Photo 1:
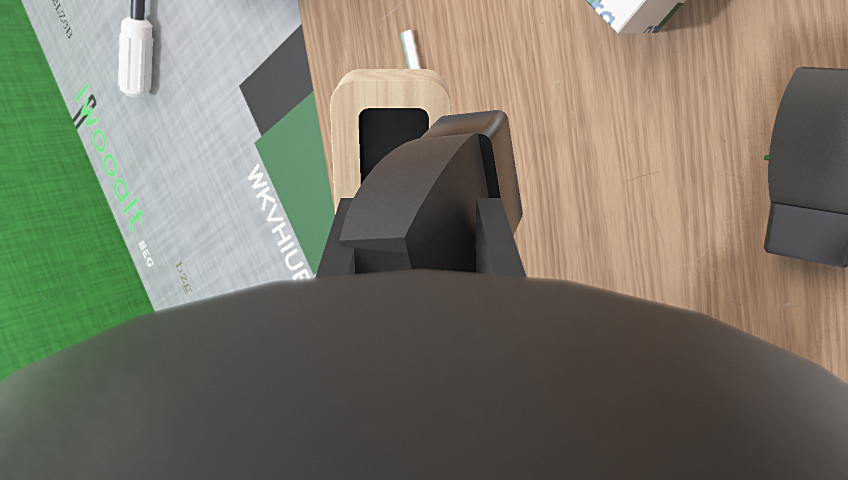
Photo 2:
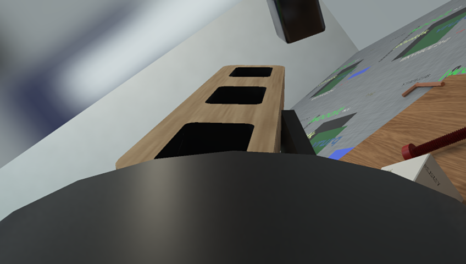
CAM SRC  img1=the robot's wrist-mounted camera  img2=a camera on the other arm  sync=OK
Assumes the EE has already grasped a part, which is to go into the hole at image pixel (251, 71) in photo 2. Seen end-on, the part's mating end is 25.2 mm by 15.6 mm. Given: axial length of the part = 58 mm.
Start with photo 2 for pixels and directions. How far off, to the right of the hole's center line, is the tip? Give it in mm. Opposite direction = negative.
19.3

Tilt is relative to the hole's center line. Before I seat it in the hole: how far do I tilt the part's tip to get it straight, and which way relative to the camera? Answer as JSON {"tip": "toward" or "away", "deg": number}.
{"tip": "toward", "deg": 6}

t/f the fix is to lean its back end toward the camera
false

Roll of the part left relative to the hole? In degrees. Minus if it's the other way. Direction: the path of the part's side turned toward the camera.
-11

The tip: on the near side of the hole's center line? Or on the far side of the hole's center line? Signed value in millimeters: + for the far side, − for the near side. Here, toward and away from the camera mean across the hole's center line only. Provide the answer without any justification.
2.2

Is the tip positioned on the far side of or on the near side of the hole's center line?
Far side

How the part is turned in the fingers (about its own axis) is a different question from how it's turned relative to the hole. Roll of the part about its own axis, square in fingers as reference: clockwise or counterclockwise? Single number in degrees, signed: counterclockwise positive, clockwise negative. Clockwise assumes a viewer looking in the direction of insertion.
12
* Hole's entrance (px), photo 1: x=394, y=162
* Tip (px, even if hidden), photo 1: x=481, y=167
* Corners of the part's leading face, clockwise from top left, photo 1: x=438, y=117, x=506, y=110, x=523, y=216, x=458, y=220
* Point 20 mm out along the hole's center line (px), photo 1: x=391, y=188
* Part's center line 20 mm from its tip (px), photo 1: x=457, y=205
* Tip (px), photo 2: x=300, y=33
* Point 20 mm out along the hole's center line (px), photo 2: x=251, y=20
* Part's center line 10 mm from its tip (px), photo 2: x=293, y=9
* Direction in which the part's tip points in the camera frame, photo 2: [0.33, 0.88, 0.34]
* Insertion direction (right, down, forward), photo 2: [0.02, 0.95, 0.30]
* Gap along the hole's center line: 14.7 mm
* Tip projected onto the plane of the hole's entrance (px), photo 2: x=299, y=70
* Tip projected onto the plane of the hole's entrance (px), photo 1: x=476, y=150
